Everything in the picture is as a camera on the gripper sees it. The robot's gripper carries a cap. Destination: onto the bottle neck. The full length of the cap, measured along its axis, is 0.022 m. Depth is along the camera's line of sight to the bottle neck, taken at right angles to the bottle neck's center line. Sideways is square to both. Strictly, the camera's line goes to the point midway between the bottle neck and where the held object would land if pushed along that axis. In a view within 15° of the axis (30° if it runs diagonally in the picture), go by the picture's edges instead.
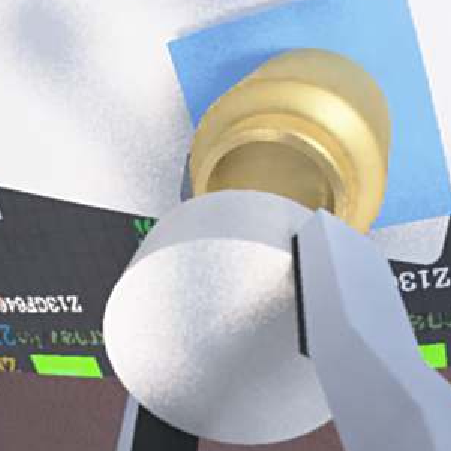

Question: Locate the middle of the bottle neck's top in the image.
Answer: (268, 204)

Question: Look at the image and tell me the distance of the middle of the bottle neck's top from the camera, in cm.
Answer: 17.2 cm

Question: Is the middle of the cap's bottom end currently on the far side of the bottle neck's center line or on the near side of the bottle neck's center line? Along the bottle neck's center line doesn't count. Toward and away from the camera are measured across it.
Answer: Far side

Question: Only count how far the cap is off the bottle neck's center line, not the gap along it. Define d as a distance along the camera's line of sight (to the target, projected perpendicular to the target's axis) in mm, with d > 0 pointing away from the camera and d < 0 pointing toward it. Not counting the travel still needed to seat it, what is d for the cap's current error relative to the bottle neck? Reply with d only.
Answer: 1.8

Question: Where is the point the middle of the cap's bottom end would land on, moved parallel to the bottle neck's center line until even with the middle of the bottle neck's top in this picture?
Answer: (283, 217)

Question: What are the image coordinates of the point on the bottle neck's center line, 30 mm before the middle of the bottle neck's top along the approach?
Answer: (241, 252)

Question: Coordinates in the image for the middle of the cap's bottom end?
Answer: (246, 294)

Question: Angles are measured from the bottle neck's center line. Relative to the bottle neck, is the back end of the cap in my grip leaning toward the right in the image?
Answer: Yes

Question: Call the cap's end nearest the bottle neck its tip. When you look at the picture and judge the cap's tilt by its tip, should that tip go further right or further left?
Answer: The tip should go further right.

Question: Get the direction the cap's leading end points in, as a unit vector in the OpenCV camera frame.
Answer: [0.12, -0.34, 0.93]

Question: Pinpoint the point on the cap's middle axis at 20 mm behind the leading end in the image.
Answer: (232, 347)
